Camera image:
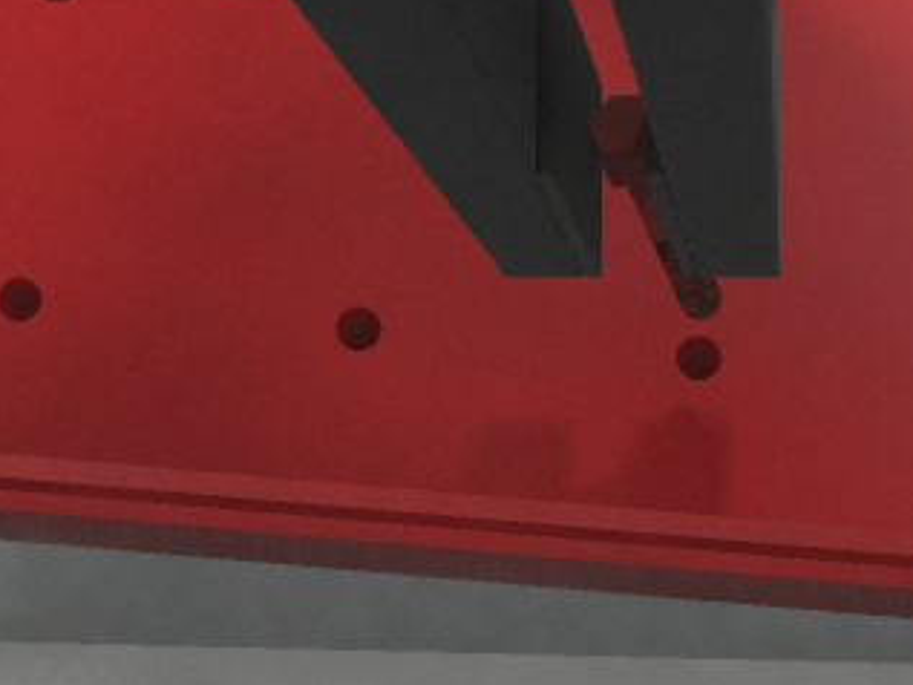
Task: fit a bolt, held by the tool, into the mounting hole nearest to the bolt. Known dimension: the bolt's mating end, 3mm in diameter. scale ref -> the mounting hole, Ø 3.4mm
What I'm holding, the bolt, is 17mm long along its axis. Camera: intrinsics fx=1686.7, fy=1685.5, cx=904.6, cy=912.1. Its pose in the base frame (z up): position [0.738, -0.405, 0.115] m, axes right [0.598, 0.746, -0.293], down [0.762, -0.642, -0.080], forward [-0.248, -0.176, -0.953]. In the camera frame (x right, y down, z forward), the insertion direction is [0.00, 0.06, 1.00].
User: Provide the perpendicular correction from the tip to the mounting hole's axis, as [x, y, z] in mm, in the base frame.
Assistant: [-0.2, -1.4, 0.3]

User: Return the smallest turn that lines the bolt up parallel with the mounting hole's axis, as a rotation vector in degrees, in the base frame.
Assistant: [1, 16, -4]

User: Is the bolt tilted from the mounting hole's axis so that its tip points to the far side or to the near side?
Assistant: near side

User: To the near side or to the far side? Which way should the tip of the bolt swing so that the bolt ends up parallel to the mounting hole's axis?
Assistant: far side

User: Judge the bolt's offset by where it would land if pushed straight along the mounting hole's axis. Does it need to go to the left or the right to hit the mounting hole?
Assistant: left

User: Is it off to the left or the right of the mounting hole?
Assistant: right

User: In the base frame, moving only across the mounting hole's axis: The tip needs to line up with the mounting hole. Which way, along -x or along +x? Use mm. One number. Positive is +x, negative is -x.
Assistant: -0.2

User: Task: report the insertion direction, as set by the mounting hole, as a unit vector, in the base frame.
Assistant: [-0.20, -0.21, -0.96]

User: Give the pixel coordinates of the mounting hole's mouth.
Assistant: [698, 358]

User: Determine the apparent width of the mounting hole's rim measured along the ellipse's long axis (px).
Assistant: 45

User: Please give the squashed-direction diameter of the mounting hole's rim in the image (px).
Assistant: 44

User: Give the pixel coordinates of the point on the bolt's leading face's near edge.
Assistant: [707, 320]

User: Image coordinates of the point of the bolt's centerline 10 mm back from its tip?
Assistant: [660, 206]

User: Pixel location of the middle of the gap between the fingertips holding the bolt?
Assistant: [642, 180]

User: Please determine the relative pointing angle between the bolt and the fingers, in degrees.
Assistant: 19.0

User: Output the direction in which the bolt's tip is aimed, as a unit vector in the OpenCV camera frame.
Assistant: [0.16, 0.28, 0.95]

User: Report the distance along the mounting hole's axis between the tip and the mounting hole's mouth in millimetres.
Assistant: 8.1 mm

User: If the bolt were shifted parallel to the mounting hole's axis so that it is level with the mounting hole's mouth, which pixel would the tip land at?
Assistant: [715, 348]
